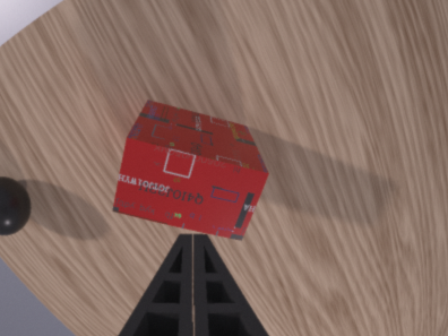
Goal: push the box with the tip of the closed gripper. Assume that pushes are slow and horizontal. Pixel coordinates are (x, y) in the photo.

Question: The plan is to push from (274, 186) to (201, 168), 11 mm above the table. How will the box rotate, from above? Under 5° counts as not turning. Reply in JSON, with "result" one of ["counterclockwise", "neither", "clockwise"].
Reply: {"result": "clockwise"}
